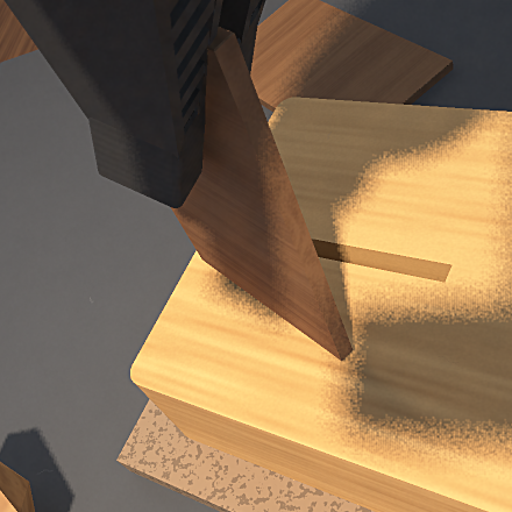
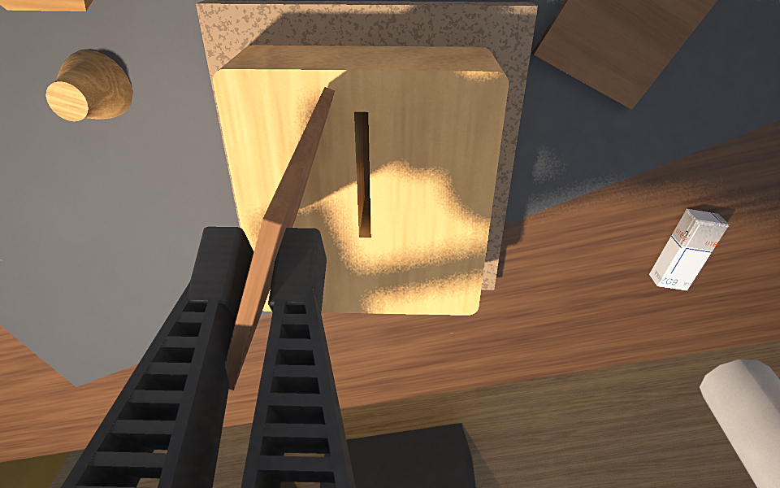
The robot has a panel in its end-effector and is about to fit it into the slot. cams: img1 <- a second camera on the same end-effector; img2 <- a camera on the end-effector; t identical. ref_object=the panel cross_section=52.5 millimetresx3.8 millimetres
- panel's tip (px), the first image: [271, 301]
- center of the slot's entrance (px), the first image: [342, 253]
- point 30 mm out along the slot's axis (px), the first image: [317, 175]
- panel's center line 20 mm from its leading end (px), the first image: [248, 256]
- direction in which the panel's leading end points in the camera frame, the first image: [0.38, 0.48, 0.79]
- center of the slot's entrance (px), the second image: [363, 179]
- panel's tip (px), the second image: [310, 154]
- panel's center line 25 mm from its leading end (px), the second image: [298, 184]
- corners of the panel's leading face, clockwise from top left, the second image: [324, 86], [335, 90], [297, 212], [288, 209]
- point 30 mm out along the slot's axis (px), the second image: [357, 219]
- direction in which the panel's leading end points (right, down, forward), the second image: [0.02, -0.55, 0.83]
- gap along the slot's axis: 2.1 mm
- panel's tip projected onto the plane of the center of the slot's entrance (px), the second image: [311, 152]
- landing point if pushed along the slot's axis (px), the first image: [273, 305]
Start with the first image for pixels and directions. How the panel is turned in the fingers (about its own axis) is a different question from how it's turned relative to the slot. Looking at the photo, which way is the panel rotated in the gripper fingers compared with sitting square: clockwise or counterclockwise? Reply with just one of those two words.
clockwise
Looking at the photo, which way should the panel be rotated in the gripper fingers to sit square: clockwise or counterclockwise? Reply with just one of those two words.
counterclockwise
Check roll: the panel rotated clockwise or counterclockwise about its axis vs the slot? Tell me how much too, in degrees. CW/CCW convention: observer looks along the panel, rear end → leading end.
20 deg clockwise
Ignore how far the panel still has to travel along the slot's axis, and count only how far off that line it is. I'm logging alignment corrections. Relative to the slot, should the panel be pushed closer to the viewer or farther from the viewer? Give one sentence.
It should be pushed farther from the viewer.
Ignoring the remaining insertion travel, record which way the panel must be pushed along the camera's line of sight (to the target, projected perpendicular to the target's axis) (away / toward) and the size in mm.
Away, 7.1 mm
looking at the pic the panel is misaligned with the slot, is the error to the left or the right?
to the left
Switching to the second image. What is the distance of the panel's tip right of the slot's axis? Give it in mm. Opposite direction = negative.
-21.9
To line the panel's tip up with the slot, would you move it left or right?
right
